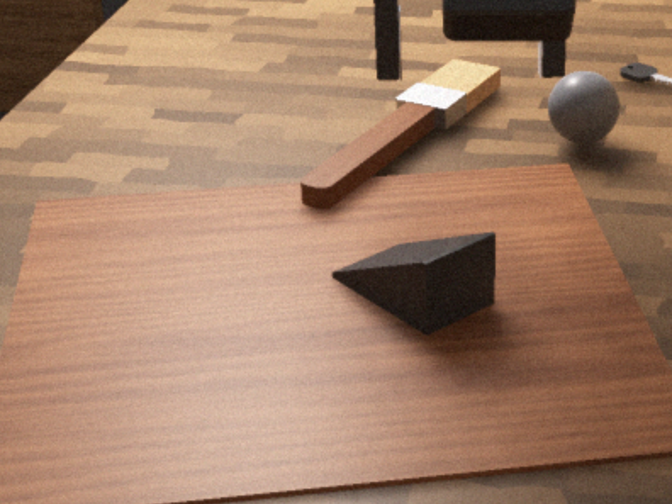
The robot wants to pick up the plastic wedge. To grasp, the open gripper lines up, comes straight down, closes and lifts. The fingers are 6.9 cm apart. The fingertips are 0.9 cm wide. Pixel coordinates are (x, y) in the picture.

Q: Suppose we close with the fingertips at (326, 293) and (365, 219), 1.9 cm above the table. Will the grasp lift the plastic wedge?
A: No.
